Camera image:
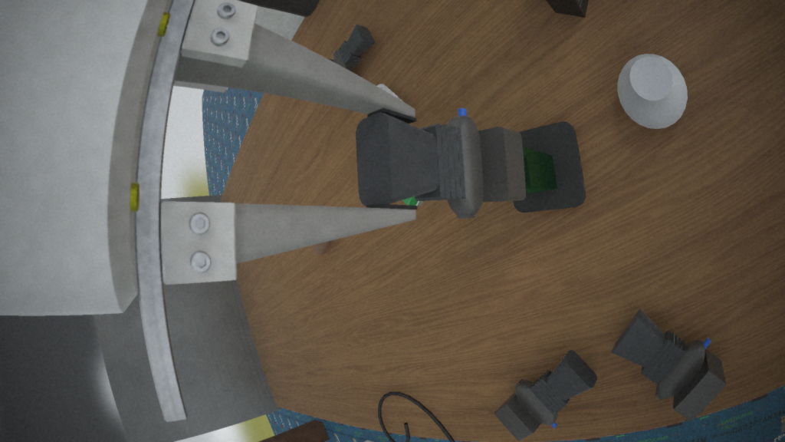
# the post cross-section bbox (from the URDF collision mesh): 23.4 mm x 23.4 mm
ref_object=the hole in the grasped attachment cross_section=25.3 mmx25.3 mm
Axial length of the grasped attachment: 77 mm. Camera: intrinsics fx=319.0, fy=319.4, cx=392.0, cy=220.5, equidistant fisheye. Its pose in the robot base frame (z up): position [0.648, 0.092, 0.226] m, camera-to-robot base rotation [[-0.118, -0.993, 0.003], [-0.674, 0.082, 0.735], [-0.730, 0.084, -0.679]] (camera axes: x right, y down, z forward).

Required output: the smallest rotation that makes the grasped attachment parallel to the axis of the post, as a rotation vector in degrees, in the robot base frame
[4, -1, 0]
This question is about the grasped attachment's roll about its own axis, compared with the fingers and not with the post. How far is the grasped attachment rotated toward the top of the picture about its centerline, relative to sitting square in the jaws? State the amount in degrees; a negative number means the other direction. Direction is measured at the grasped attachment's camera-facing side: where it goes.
-0.3
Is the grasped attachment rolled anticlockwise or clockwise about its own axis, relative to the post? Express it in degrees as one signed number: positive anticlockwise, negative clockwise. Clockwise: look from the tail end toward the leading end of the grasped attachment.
-4.7
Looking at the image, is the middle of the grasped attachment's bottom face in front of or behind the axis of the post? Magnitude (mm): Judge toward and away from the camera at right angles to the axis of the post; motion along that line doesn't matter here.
In front, 2.0 mm
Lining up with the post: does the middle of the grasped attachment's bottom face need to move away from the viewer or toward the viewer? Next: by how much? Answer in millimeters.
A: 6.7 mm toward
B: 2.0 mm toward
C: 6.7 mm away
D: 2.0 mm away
D
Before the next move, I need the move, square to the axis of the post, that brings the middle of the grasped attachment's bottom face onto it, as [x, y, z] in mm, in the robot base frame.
[-0.2, 2.2, 0.0]
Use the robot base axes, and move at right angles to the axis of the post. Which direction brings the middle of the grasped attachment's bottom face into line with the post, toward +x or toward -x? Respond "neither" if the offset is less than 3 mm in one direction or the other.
neither
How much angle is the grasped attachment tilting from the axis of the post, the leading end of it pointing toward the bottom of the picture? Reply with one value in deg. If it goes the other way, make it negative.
-0.4
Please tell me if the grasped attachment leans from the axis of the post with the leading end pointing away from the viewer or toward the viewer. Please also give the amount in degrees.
Toward, 4.2°
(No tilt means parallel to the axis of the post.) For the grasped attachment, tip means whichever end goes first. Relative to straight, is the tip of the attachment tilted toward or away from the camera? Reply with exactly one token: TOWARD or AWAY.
TOWARD
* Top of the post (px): (509, 171)
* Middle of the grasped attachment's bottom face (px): (495, 168)
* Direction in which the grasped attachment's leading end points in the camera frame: [0.78, -0.08, 0.62]
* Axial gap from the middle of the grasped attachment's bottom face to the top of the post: 21.4 mm
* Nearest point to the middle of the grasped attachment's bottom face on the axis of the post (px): (492, 169)
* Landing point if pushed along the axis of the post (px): (513, 170)
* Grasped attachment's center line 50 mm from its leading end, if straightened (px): (435, 162)
